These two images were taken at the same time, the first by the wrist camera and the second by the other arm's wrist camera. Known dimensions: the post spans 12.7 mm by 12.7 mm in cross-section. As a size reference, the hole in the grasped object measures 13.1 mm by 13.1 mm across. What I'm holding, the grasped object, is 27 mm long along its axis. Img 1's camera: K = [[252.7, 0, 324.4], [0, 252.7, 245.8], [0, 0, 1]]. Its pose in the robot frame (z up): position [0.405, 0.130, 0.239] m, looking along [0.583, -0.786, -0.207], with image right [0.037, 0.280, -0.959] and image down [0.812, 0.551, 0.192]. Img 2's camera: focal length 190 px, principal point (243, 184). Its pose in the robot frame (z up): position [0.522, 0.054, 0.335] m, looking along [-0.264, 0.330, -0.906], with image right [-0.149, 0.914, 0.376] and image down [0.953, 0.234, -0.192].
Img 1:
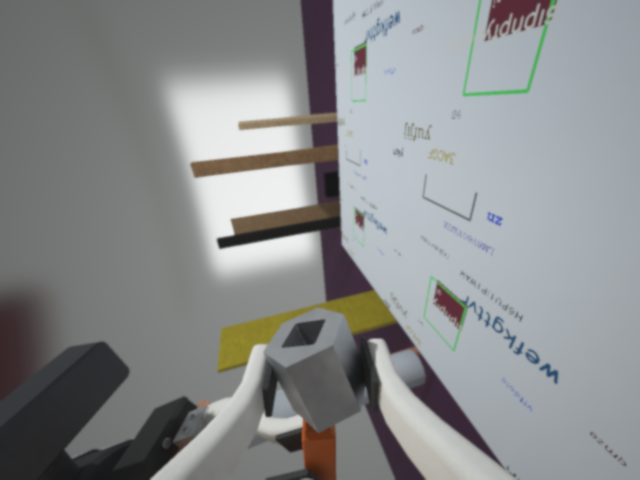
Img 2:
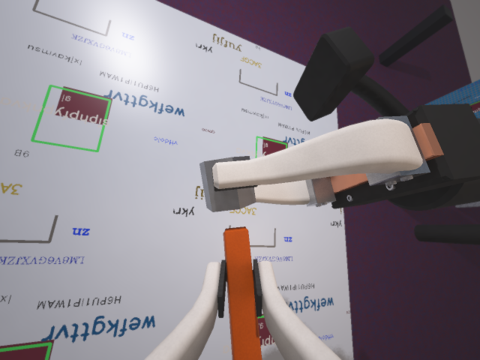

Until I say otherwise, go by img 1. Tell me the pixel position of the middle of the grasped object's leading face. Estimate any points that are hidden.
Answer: (331, 392)
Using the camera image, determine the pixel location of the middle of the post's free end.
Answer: (318, 419)
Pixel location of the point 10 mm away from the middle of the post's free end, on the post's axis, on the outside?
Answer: (317, 400)
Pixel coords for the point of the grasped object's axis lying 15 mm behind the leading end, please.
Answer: (316, 360)
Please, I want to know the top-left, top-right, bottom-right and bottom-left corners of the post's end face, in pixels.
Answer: (305, 406), (331, 405), (332, 432), (304, 433)
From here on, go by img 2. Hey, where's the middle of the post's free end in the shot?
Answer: (234, 227)
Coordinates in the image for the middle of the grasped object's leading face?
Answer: (230, 205)
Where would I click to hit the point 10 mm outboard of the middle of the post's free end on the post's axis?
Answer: (233, 209)
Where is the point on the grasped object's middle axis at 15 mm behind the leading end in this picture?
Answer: (227, 180)
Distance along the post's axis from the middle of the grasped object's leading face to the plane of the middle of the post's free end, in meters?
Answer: 0.0134 m
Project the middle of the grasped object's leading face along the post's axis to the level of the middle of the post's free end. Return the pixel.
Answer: (232, 228)
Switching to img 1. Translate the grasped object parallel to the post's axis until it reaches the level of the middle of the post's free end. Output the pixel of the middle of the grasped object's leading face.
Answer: (331, 416)
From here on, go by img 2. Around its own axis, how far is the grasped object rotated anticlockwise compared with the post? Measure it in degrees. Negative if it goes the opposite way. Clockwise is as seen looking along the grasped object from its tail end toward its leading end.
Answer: -19
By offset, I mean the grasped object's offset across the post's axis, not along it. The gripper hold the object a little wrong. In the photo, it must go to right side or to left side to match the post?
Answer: Right side
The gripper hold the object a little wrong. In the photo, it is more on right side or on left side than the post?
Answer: Left side
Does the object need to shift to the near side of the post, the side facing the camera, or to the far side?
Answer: near
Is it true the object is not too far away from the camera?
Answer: No
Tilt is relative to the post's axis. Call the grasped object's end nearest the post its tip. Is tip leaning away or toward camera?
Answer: away
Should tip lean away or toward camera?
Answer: toward
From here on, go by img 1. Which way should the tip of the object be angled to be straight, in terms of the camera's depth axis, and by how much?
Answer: Away from the camera, 6°
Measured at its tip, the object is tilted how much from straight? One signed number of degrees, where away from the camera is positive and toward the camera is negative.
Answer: -6°
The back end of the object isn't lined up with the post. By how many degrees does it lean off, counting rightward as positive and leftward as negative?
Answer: -19°
